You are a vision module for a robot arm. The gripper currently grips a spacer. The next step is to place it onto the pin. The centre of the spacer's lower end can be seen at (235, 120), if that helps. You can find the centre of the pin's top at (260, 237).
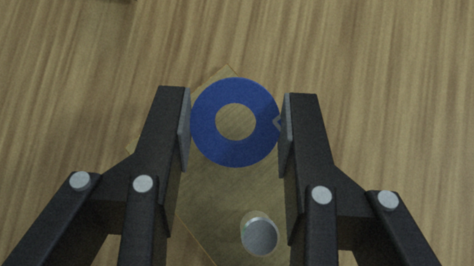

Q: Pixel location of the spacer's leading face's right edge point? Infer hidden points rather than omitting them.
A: (279, 121)
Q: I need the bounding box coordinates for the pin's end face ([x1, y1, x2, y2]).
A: [243, 220, 277, 255]
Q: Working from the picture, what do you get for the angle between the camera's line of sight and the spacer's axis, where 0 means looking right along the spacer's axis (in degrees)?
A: 13
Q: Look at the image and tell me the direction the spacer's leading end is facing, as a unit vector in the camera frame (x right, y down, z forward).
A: [0.08, -0.17, 0.98]
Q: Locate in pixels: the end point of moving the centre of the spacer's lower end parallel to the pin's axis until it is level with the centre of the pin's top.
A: (235, 124)
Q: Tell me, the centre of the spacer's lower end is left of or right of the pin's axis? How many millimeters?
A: 8.0 mm left
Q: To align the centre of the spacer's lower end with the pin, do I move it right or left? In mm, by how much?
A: 8.0 mm right
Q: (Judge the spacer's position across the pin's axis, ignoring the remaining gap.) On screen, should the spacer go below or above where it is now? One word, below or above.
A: below
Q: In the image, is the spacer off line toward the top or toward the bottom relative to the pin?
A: Toward the top
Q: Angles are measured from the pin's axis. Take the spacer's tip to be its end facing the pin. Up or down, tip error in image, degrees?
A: Up 21°
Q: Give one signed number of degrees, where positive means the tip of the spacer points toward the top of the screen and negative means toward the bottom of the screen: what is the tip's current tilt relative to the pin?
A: 21
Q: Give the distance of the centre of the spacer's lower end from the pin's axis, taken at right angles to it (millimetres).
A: 38.3
